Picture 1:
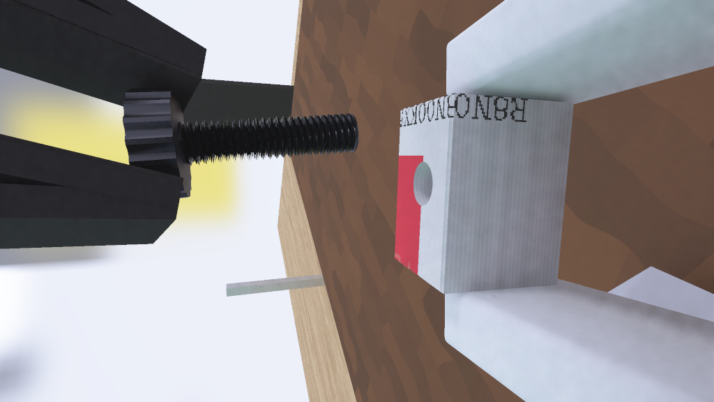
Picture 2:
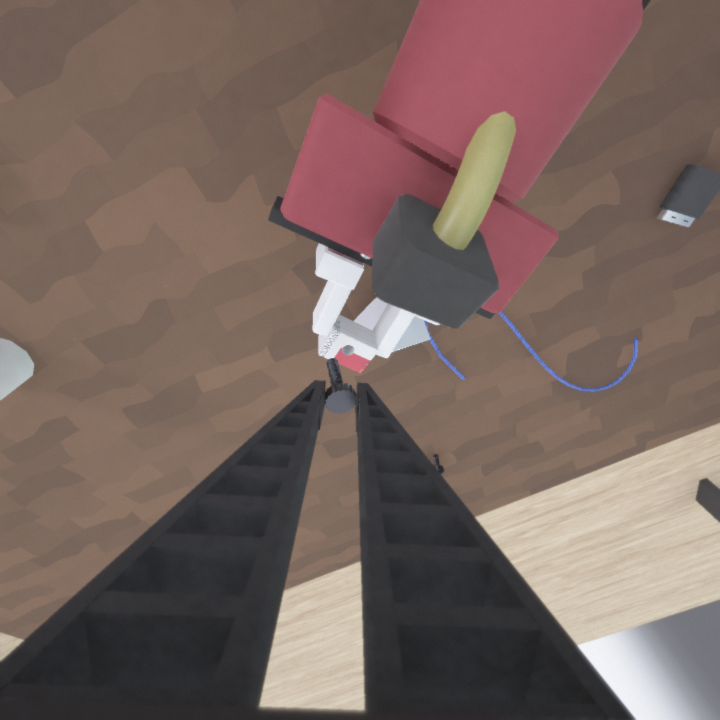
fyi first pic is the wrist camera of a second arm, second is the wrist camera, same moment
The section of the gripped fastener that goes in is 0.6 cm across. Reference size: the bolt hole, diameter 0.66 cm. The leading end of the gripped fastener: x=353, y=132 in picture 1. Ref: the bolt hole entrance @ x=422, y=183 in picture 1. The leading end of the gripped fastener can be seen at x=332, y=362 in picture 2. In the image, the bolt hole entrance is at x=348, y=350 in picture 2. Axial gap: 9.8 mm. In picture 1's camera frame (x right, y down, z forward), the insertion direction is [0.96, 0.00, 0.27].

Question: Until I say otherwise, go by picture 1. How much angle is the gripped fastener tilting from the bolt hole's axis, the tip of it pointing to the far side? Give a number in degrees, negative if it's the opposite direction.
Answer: 3
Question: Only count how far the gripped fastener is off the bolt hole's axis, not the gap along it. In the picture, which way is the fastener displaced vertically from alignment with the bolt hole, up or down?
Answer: Up
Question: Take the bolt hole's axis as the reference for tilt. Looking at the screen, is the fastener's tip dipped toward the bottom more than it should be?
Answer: No
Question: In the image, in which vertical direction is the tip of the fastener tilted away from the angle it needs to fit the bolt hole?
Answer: Up
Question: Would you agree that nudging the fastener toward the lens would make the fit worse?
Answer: No
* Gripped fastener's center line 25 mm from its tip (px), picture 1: x=173, y=144
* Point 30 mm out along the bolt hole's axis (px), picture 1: x=208, y=181
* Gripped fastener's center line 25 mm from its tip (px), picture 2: x=339, y=396
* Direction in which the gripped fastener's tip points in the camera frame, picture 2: [-0.19, -0.59, 0.78]
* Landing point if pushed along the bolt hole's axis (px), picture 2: x=331, y=350
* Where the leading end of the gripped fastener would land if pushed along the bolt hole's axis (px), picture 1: x=412, y=135
